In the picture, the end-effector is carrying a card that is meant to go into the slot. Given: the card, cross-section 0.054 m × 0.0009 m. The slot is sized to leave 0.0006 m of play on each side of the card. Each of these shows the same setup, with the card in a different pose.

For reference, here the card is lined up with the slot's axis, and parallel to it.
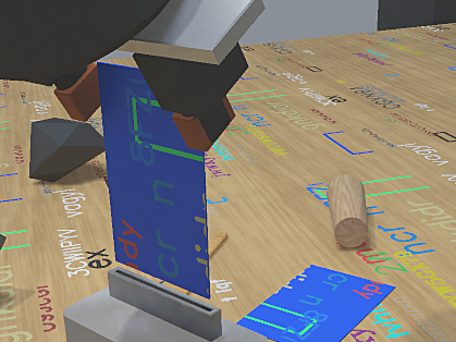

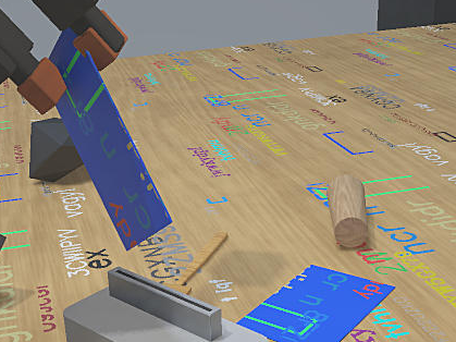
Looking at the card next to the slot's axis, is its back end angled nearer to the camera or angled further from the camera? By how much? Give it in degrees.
27° further

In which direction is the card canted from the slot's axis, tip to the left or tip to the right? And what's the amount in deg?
22° right

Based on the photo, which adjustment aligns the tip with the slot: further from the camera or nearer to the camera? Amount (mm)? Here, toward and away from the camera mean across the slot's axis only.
0.9 mm nearer

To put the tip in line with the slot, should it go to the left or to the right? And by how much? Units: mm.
3.7 mm right

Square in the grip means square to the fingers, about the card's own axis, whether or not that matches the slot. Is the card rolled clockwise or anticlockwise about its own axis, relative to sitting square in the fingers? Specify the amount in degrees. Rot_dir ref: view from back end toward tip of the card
30° clockwise

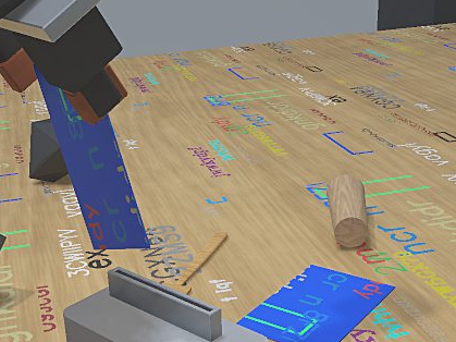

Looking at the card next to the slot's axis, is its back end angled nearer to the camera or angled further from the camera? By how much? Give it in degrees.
17° further

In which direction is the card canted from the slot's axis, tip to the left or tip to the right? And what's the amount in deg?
13° right

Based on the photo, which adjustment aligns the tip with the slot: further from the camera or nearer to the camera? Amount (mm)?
14.8 mm nearer

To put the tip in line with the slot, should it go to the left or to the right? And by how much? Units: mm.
15.5 mm right

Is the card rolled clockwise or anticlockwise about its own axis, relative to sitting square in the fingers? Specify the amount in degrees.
1° anticlockwise

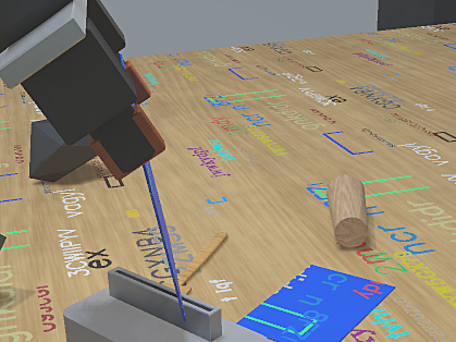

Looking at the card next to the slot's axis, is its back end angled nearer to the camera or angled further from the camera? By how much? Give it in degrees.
11° nearer

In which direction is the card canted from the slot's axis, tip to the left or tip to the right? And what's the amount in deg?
9° right

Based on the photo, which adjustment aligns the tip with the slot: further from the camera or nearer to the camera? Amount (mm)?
5.8 mm further

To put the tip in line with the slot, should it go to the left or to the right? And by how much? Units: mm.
6.5 mm left

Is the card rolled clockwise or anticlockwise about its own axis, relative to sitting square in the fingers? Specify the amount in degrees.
1° clockwise

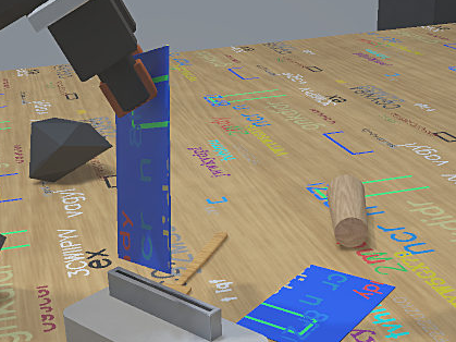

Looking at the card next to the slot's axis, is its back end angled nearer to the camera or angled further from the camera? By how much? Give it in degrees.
18° further

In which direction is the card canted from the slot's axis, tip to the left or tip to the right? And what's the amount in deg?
3° left

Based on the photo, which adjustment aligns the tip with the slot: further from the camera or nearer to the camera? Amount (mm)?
6.1 mm nearer

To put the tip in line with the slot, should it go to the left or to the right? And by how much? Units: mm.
6.9 mm right

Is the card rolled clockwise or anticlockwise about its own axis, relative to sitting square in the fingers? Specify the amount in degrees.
22° anticlockwise

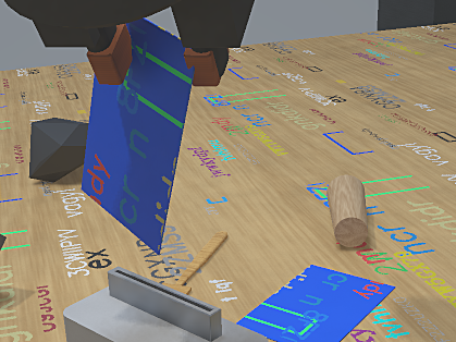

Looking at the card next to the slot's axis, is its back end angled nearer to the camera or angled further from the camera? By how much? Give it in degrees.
10° nearer

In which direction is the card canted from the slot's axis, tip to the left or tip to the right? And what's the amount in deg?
12° left

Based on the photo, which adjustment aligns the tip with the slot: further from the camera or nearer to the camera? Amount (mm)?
16.5 mm nearer

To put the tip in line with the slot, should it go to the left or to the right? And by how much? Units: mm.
15.3 mm right

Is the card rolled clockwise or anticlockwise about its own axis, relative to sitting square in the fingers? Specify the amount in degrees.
30° clockwise

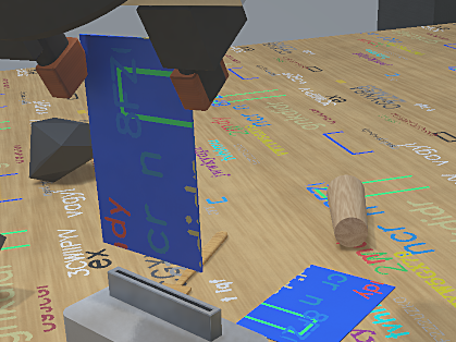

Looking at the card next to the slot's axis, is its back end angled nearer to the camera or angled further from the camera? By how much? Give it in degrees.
2° further

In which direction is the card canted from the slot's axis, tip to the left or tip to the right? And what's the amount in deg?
1° right

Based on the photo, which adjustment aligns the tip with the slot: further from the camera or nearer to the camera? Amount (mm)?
3.4 mm further

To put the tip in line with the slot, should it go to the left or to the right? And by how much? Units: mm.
3.4 mm right

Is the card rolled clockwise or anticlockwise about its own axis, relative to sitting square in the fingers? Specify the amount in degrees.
7° clockwise

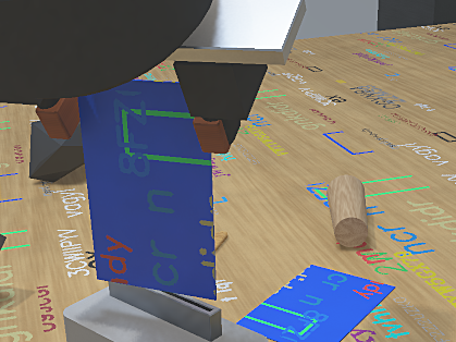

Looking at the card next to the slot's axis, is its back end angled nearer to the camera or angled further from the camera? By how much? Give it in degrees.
0°

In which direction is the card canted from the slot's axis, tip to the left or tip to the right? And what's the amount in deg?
0°

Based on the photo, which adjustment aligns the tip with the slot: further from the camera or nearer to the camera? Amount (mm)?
2.8 mm further

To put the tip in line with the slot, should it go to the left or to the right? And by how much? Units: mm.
2.5 mm right

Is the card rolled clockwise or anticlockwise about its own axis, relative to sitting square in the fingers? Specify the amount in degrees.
0°
